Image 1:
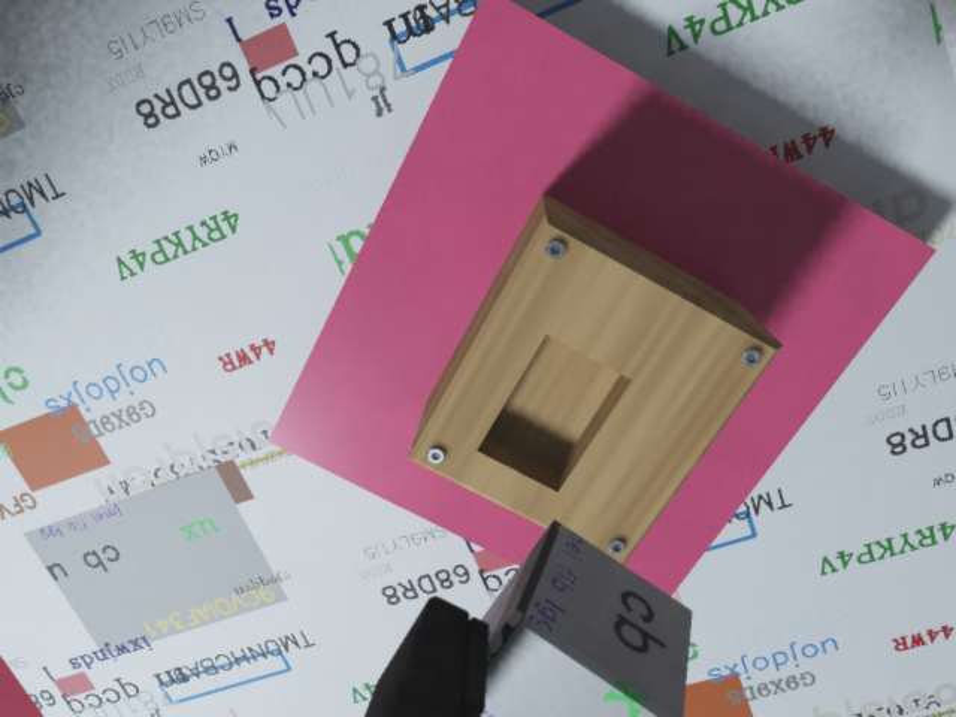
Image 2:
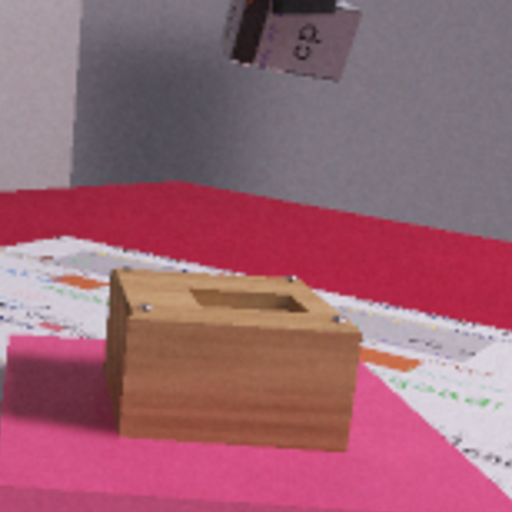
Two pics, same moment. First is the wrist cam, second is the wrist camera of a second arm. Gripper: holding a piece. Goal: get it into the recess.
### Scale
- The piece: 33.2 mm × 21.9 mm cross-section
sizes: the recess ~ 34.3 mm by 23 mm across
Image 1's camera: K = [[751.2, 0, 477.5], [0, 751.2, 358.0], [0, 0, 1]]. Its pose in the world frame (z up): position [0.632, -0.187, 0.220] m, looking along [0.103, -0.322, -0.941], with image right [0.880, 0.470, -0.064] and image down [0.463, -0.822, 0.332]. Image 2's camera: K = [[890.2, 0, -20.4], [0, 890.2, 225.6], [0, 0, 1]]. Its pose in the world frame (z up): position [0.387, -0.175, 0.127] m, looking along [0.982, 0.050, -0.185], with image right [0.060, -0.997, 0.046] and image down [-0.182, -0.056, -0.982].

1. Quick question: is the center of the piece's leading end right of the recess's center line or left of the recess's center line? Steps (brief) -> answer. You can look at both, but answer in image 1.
Leading end at (562, 636), recess at (552, 416)
Gap along the axis ≈ 75.6 mm
Pushed straight in, it lands at (549, 422)
Its miss has a component of 3.6 px left
Scale that way ≈ 4.18 px/mm
Offset = 3.6 / 4.18 = 0.9 mm
So: Left
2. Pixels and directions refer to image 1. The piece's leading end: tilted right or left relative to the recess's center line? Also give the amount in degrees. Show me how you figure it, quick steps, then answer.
Leading end at (562, 636)
10 mm back along its center line: (546, 685)
If it were straight, that would be at (565, 687)
The difference has a component of 18.6 px left
At about 7.52 px/mm, that's 18.6 / 7.52 = 2.5 mm
Its back end leans asin(2.5 / 10) = 14° that way, so its leading end points right
So: Right, 14 degrees
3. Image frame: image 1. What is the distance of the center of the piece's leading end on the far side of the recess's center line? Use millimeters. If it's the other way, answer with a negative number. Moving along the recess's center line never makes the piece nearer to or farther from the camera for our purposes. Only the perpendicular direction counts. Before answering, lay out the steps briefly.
Image 1: leading end at (562, 636), recess at (552, 416)
Image 2: leading end at (276, 64), recess at (246, 300)
Let g be the gap along the axis, d the offset away from image 1's camera, and s the offset to the right in image 1
s ≈ -0.9 mm
In image 1 it looks 31.9 mm out along the axis: 0.4 g + 0.91 d + 0.01 s = 31.9
In image 2 it looks 73.5 mm out along the axis: 0.97 g + 0.18 d + 0.16 s = 73.5
Solving: g = 75.6 mm, d = 1.8 mm
So: 1.8
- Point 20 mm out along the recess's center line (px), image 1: (555, 454)
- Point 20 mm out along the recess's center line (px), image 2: (252, 240)
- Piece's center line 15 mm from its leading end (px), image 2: (291, 16)
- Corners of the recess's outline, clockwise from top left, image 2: (187, 288), (290, 294), (310, 313), (200, 306)
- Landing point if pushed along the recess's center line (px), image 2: (252, 300)
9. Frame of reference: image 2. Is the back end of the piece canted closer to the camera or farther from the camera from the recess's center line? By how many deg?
Closer, 10 degrees
